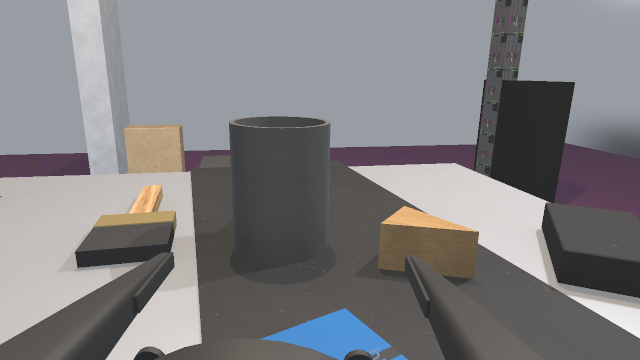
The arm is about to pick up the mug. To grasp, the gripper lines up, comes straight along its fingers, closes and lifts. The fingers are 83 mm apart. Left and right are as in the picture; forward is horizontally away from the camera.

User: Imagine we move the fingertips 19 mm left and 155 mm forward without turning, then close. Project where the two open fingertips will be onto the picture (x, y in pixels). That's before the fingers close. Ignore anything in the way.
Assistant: (223, 164) and (336, 166)

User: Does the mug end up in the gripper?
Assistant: Yes

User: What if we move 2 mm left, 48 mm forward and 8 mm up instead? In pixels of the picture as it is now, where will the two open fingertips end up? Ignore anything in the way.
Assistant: (205, 198) and (381, 201)

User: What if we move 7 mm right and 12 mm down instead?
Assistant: (196, 288) and (422, 291)

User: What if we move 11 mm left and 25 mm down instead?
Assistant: (149, 318) and (370, 321)

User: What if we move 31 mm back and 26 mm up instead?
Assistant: (126, 221) and (435, 226)

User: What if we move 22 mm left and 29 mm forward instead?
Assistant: (148, 227) and (340, 230)

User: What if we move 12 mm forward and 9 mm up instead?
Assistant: (183, 223) and (399, 227)

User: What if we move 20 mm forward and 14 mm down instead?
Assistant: (193, 268) and (392, 271)
